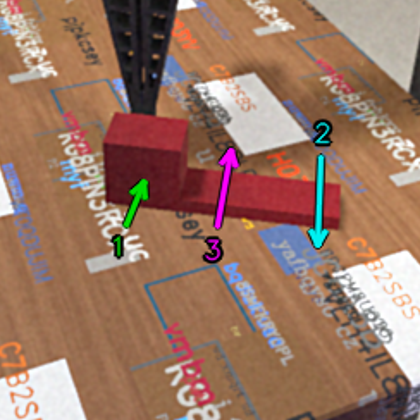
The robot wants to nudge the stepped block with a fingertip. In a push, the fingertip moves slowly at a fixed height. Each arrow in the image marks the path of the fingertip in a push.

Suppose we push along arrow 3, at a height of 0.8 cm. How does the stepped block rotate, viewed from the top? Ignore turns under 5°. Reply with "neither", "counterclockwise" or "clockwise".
counterclockwise
